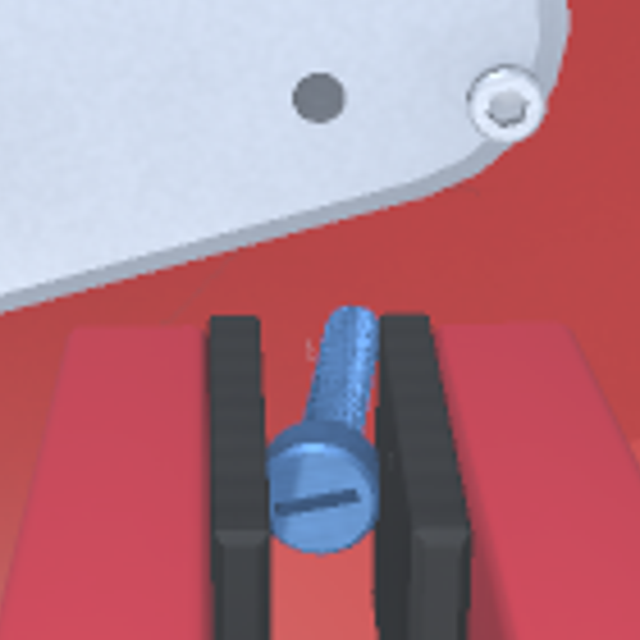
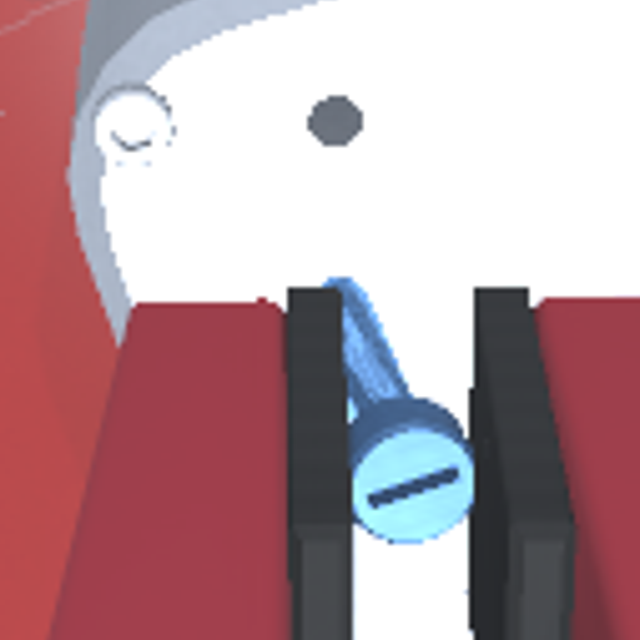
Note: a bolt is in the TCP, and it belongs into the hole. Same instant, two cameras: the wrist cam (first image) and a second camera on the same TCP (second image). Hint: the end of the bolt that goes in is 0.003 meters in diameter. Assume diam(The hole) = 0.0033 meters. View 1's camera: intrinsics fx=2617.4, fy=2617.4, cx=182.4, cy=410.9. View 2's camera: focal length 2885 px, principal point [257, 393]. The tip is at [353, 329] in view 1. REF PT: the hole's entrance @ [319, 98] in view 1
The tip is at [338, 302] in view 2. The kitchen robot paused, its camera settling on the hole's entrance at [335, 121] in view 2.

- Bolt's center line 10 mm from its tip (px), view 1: [335, 414]
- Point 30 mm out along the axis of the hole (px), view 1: [328, 289]
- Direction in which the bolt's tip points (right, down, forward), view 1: [0.15, -0.44, 0.89]
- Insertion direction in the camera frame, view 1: [0.03, -0.44, 0.90]
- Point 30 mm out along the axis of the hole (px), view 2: [365, 342]
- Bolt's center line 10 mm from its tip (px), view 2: [375, 393]
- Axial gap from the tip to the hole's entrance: 30.2 mm
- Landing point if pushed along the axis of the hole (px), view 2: [312, 85]
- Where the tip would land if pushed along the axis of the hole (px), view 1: [339, 131]

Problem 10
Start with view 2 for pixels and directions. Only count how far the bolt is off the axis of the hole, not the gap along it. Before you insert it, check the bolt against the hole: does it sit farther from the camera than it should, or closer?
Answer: Closer

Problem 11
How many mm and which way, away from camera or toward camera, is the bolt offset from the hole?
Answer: 2.3 mm toward the camera.

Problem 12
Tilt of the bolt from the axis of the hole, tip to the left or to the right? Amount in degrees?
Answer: 7° left

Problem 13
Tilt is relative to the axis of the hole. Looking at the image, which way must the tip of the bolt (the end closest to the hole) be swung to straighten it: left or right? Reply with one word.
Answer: right
